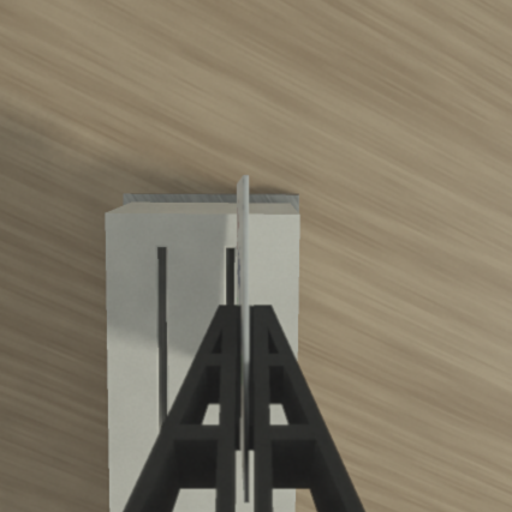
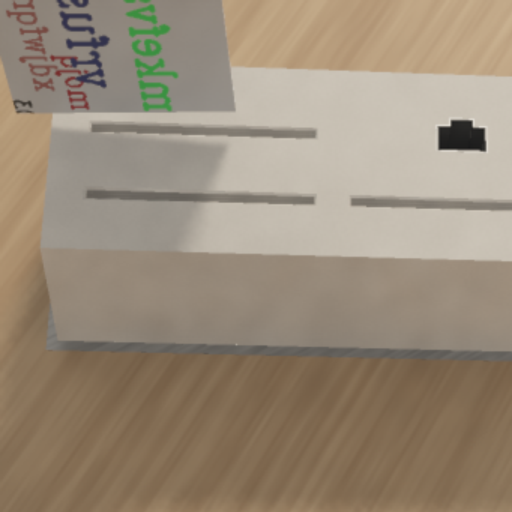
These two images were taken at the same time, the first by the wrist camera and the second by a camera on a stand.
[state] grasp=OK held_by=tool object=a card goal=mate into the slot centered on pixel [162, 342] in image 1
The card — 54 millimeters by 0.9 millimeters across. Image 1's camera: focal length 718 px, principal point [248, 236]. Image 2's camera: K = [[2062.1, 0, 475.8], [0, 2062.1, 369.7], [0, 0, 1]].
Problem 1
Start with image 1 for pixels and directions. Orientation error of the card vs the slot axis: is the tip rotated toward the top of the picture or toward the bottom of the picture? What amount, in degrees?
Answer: down, 3°
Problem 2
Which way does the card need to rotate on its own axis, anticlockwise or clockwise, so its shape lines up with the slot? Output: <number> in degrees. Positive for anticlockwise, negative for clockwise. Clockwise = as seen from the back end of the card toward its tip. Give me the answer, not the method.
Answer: 0
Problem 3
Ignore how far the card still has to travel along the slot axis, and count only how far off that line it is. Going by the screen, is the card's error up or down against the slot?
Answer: The error is up on the screen.
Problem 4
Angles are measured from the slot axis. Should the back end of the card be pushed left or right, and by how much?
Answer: Left, 2°
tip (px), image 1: [238, 280]
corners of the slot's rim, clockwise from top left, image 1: [157, 247], [166, 247], [167, 434], [158, 434]
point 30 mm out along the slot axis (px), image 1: [148, 373]
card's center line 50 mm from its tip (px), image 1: [241, 307]
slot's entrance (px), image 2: [200, 196]
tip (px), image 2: [126, 111]
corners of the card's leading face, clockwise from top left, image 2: [22, 110], [230, 109], [230, 112], [22, 113]
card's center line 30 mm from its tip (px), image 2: [110, 34]
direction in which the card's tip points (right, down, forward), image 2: [-0.03, 0.49, 0.87]
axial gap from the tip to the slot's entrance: 3 mm
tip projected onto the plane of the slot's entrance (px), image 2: [127, 119]
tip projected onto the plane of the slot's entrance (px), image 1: [238, 277]
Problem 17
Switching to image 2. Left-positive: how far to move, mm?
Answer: -16 mm
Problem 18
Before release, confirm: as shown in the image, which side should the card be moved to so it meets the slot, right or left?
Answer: Right
